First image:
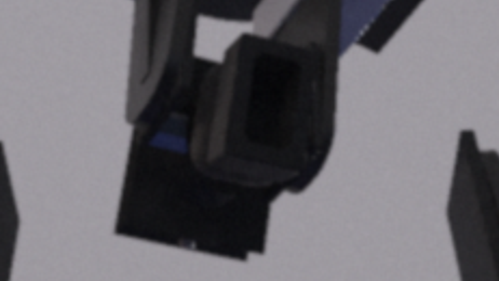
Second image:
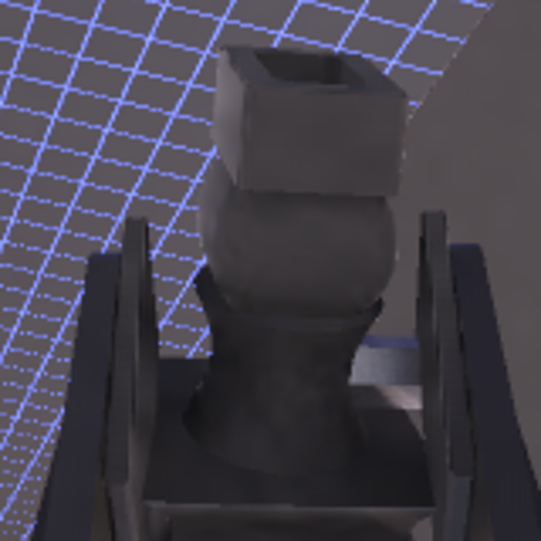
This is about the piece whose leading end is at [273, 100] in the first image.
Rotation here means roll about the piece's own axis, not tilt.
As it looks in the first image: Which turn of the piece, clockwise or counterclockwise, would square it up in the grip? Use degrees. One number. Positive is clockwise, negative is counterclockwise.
8.3
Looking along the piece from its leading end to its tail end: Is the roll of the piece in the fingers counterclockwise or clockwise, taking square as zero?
counterclockwise
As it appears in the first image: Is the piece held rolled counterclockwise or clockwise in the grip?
counterclockwise
